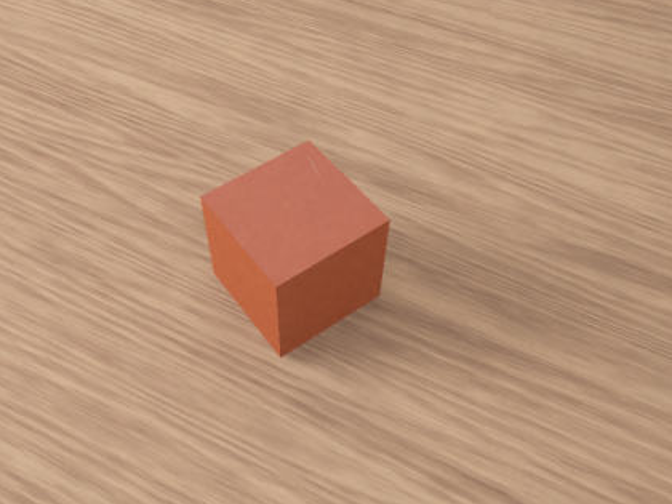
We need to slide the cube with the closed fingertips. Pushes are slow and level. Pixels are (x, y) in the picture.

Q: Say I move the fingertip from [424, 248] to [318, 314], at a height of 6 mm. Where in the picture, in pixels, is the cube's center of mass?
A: [294, 248]

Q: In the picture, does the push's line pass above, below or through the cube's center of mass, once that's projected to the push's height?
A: Below it

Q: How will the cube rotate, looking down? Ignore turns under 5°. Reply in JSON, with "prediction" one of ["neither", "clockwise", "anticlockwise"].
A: {"prediction": "clockwise"}
